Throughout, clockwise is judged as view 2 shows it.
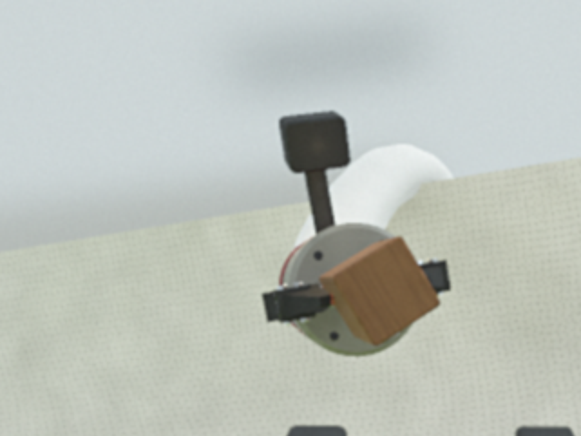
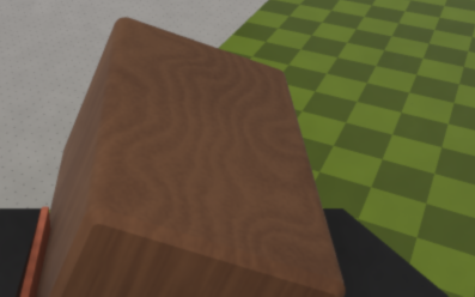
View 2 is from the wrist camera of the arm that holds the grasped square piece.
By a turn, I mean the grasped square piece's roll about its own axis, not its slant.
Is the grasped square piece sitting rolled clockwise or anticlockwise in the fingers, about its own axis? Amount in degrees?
21 deg clockwise

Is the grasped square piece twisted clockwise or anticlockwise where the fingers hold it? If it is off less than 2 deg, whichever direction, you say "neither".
Clockwise

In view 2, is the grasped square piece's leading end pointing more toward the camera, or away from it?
Away
